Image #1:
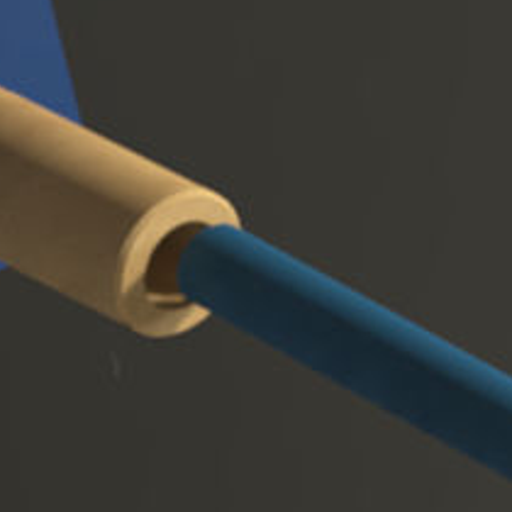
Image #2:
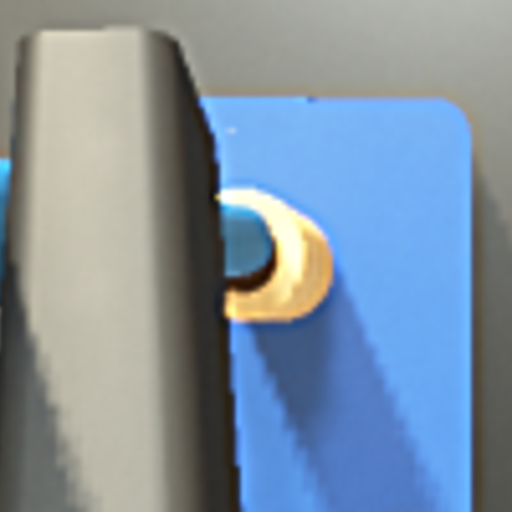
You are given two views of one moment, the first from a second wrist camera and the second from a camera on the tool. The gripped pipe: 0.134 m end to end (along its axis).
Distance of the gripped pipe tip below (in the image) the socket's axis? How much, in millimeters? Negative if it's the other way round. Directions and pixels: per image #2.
-1.6
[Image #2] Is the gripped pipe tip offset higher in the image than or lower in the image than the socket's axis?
higher
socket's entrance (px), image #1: (183, 266)
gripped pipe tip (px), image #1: (213, 263)
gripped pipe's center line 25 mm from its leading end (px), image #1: (447, 393)
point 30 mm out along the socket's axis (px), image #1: (479, 414)
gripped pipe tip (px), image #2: (238, 239)
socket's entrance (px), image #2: (240, 255)
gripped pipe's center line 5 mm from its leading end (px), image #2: (231, 239)
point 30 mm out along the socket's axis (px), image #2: (193, 241)
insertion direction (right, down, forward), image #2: [-0.02, 0.08, 1.00]
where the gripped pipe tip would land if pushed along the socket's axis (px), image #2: (240, 239)
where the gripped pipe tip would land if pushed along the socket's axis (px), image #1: (198, 256)
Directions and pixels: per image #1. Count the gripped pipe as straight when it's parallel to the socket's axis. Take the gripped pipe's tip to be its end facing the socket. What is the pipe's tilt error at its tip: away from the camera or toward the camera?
The tip is off by 2° away from the camera.
